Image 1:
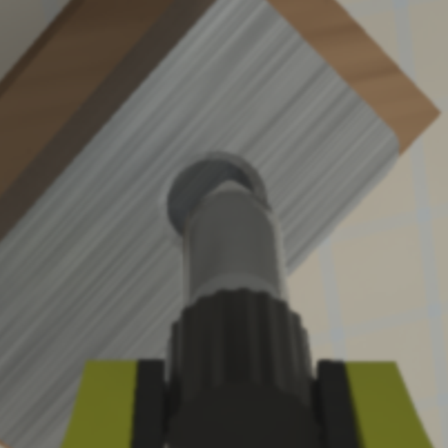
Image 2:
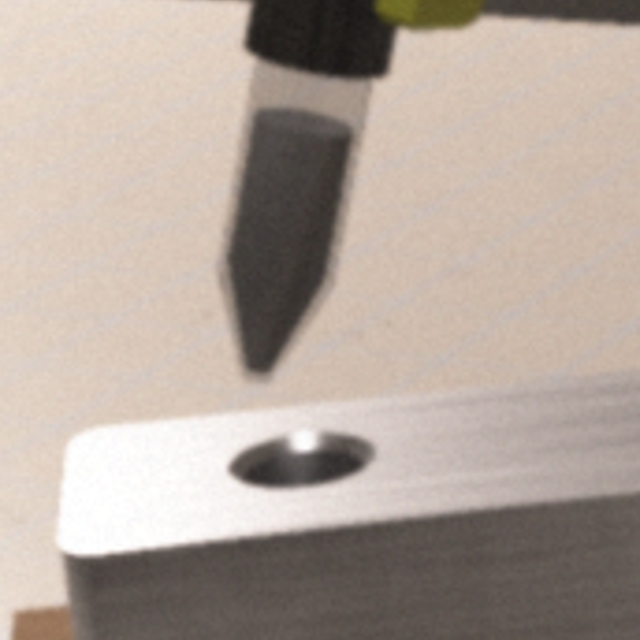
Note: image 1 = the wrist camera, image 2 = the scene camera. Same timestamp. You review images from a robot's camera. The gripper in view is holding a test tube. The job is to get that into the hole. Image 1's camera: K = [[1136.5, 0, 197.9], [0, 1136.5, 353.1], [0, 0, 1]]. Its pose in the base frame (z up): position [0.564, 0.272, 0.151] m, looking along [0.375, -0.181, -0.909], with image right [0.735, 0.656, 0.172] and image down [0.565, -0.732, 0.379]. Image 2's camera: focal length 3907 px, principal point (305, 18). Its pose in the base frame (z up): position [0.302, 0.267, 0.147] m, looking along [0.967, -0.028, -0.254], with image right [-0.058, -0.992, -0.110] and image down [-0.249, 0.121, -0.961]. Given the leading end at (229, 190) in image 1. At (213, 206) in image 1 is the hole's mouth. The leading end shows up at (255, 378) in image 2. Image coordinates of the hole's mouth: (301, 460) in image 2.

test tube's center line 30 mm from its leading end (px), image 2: (323, 21)
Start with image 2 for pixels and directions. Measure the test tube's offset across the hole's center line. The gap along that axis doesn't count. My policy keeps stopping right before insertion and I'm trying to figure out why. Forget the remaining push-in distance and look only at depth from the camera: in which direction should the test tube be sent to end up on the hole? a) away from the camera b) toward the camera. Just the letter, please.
a
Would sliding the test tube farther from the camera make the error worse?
No
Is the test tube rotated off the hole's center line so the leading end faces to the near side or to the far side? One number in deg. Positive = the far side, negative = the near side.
-3
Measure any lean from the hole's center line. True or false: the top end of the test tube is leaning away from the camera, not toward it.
True
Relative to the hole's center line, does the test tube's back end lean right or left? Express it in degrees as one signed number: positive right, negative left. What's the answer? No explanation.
17
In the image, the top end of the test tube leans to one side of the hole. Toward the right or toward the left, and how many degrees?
Toward the right, 17°
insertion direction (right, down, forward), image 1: [-0.17, -0.38, 0.91]
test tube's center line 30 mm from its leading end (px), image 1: (238, 369)
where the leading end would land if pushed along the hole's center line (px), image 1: (214, 171)
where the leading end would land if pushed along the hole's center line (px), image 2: (267, 475)
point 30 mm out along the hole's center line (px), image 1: (276, 296)
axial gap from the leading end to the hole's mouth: 8.4 mm
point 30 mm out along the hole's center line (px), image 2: (260, 111)
